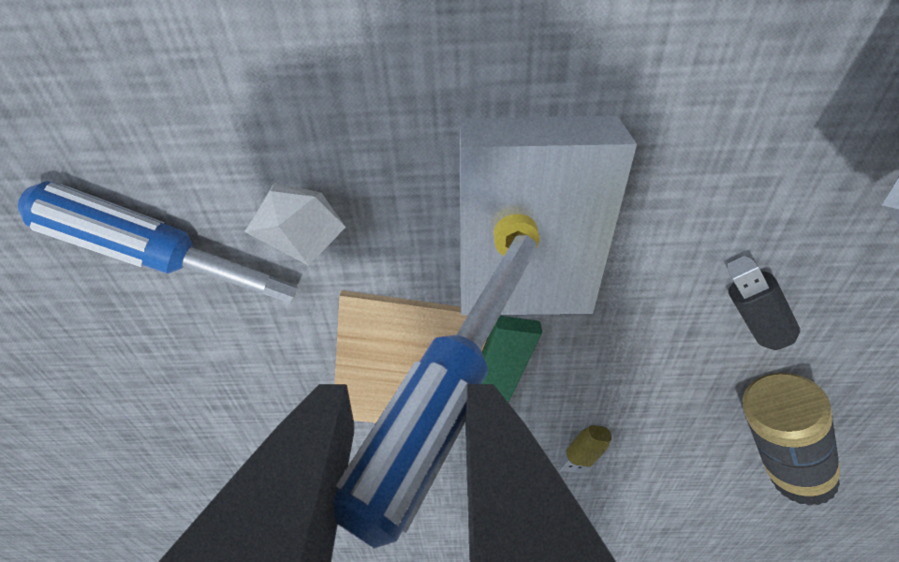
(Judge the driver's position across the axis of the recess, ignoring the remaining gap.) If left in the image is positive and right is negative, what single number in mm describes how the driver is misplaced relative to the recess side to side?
-2 mm

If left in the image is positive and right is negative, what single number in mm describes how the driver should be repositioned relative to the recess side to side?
+2 mm

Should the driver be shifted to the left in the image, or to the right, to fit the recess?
It should be shifted to the left.

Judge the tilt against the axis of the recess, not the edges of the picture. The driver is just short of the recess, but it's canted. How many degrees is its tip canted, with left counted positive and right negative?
-31.2°

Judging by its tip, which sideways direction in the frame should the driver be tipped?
Left

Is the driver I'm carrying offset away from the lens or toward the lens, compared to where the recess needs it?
It's offset toward the lens.

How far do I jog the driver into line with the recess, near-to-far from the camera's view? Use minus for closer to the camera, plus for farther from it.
+1 mm

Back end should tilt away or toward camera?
toward

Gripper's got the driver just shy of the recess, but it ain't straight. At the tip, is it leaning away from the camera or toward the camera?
Toward
